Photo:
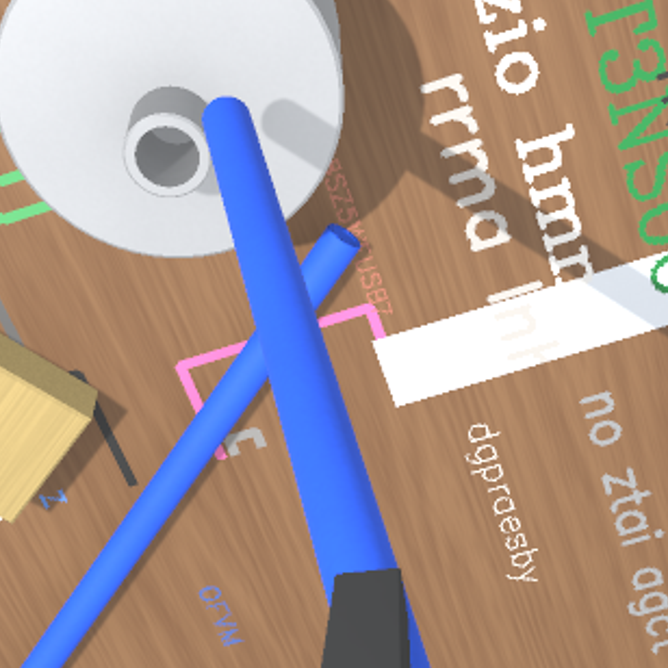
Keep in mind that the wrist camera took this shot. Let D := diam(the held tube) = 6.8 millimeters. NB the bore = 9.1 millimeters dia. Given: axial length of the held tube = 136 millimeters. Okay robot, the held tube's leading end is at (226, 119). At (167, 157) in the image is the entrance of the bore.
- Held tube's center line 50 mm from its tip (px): (279, 298)
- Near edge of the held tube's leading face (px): (230, 96)
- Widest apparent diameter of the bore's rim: 66 px
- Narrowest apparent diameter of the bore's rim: 60 px
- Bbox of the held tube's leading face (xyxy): [202, 96, 250, 141]
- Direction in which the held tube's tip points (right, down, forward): [-0.21, -0.58, 0.78]
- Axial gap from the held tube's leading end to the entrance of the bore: 2.7 mm
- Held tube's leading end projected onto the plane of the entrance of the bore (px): (227, 112)
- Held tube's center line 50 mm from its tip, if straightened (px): (208, 275)
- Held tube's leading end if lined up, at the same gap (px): (165, 164)
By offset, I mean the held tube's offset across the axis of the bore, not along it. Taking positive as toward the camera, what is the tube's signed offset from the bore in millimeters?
+8.1 mm
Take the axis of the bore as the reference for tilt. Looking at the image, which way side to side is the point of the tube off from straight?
Left
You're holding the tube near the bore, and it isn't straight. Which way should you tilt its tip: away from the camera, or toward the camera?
away
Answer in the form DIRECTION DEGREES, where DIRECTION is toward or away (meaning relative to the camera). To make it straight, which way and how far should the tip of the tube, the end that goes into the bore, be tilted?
away 2
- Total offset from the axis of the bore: 10.9 mm
